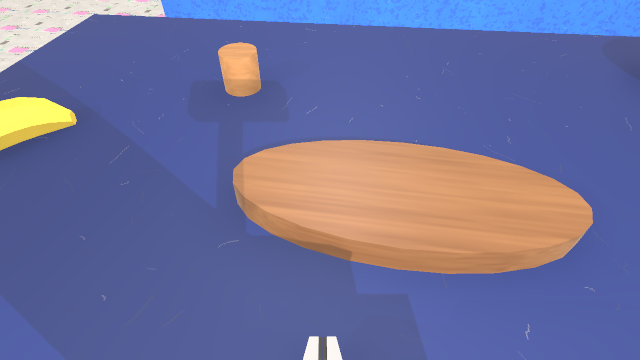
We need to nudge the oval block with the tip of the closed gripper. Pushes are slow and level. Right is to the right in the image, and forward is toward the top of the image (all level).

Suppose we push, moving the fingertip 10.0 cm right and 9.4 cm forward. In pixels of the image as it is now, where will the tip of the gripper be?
(486, 197)

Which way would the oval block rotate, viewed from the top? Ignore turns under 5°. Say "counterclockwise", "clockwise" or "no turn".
counterclockwise
